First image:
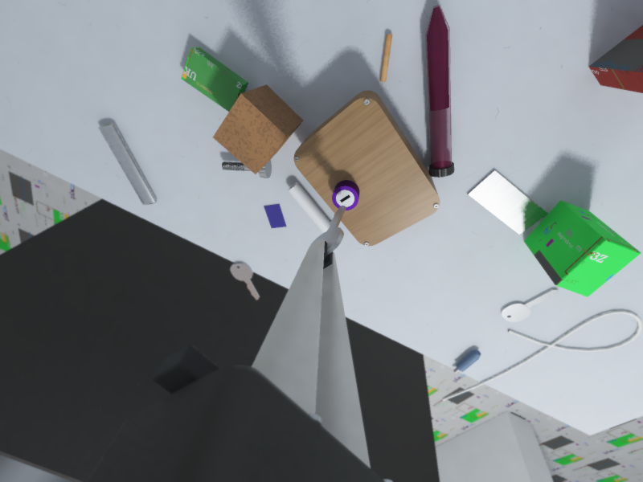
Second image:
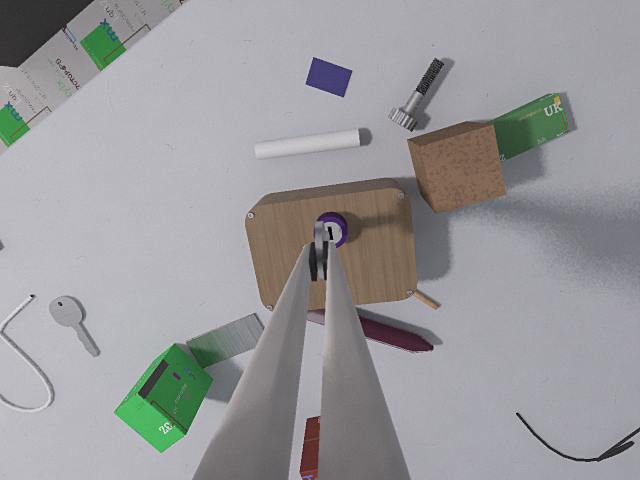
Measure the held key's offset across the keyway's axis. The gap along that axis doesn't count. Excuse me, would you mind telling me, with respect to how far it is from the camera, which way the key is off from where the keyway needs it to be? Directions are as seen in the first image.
Too far from the camera
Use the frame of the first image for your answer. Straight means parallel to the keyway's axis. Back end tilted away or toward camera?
away
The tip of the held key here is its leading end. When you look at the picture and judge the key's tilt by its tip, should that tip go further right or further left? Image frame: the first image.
The tip should go further left.
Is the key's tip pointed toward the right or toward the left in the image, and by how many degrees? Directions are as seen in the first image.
Toward the right, 6°
